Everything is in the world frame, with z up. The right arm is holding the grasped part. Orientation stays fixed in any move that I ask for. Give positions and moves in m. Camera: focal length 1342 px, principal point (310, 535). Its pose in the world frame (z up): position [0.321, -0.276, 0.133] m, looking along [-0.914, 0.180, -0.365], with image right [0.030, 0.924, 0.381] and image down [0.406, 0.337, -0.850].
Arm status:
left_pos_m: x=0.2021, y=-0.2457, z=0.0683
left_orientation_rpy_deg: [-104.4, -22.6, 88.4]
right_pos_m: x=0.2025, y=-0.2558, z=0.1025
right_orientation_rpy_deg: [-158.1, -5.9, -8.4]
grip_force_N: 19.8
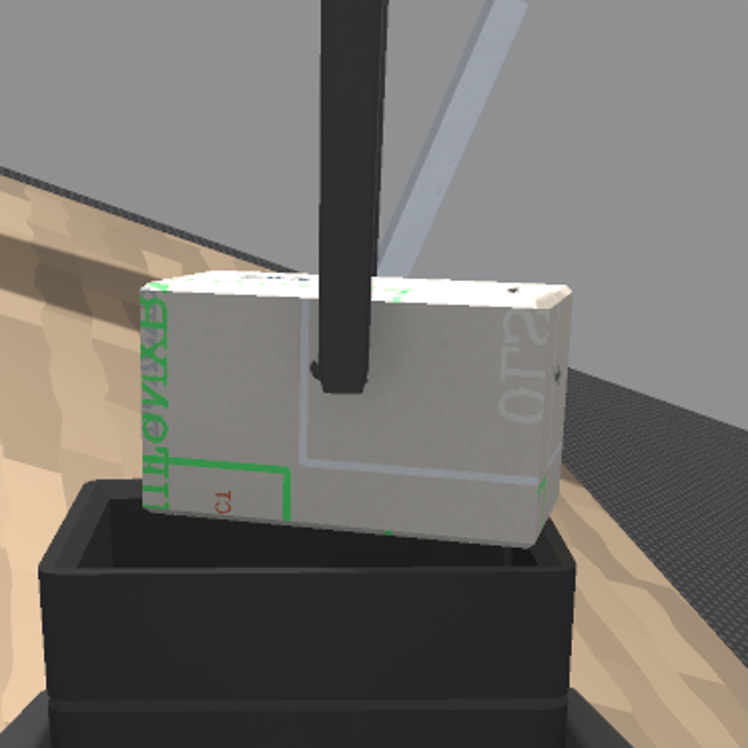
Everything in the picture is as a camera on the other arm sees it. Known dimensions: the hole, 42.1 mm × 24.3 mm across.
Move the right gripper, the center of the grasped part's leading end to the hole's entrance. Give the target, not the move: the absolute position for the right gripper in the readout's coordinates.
x=0.1985, y=-0.2589, z=0.0981
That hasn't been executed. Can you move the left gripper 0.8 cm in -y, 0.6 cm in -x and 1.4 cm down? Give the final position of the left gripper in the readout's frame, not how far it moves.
x=0.1961, y=-0.2537, z=0.0543
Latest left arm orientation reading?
[-104.4, -22.6, 88.4]
